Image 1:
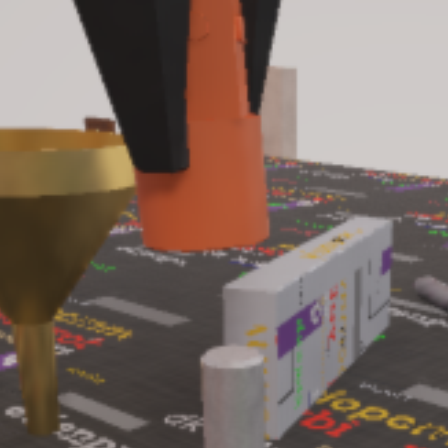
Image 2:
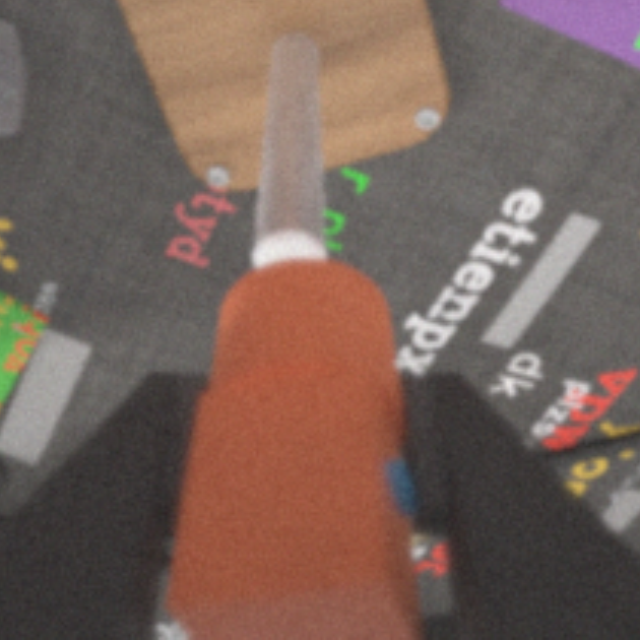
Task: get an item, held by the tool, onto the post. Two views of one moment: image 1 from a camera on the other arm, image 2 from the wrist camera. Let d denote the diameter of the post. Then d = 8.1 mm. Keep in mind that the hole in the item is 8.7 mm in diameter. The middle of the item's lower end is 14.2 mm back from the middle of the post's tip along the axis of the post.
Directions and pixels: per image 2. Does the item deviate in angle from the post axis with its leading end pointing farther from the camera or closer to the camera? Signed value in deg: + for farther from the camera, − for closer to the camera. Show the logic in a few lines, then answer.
Leading end at (305, 323)
30 mm back along its center line: (303, 582)
If it were straight, that would be at (305, 597)
The difference has a component of 14.6 px closer to the camera
At about 6.88 px/mm, that's 14.6 / 6.88 = 2.1 mm
Its tail end leans asin(2.1 / 30) = 4° that way, so its leading end points farther from the camera
So: +4
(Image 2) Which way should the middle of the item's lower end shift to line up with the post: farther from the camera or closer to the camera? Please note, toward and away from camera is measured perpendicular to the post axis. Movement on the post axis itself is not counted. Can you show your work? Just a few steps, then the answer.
Image 2: leading end at (305, 323), post at (289, 263)
Image 1: leading end at (207, 240), post at (232, 353)
Let g be the gap along the axis, d the offset away from image 2's camera, and s the offset to the right in image 2
s ≈ 1.6 mm
In image 2 it looks 5.7 mm out along the axis: 0.61 g + 0.79 d - 0.01 s = 5.7
In image 1 it looks 14.4 mm out along the axis: 0.95 g - 0.12 d + 0.29 s = 14.4
Solving: g = 14.2 mm, d = -3.7 mm
So: farther
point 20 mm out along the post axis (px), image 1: (228, 198)
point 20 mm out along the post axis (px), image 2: (286, 392)
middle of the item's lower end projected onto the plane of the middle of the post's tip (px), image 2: (304, 237)
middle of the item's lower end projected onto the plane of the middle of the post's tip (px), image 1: (211, 347)
